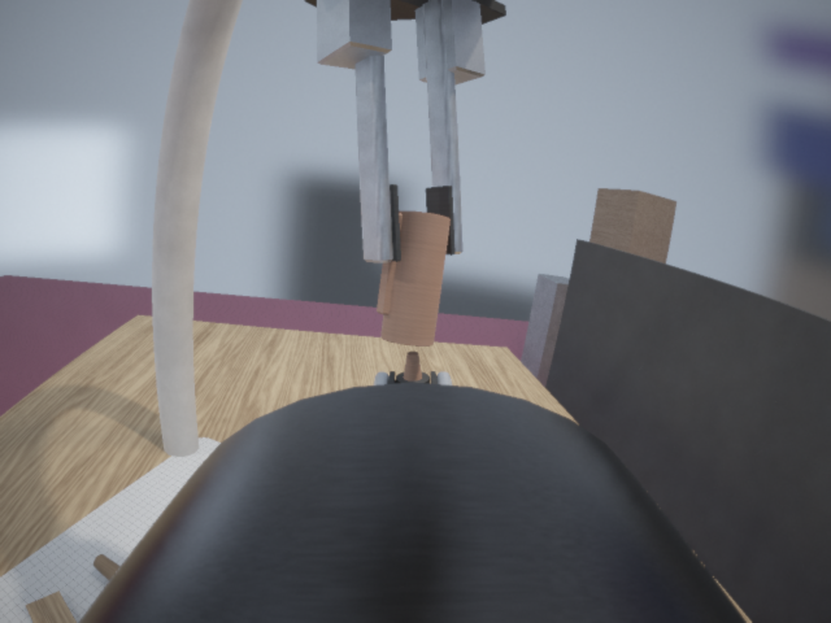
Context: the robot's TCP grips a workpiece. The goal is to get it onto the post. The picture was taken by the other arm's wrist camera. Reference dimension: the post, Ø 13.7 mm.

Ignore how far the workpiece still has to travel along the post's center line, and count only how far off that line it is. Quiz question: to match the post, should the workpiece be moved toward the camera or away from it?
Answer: Away from it

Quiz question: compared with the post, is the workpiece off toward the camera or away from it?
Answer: Toward it

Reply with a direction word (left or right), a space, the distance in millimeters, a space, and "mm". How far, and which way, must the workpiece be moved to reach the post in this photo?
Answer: right 2 mm

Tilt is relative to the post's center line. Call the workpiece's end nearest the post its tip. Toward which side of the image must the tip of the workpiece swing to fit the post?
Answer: Right

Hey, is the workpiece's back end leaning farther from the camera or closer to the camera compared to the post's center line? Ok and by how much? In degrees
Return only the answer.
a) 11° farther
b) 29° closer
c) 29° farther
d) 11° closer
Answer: a

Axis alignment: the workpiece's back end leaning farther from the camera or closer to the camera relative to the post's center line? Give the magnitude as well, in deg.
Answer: 11° farther
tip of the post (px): [412, 353]
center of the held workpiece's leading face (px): [407, 341]
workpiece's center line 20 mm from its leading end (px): [414, 283]
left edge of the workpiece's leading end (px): [380, 337]
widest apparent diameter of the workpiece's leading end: 53 px
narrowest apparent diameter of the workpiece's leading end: 8 px
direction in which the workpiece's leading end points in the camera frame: [-0.13, 0.99, 0.08]
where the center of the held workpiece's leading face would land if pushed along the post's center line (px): [407, 357]
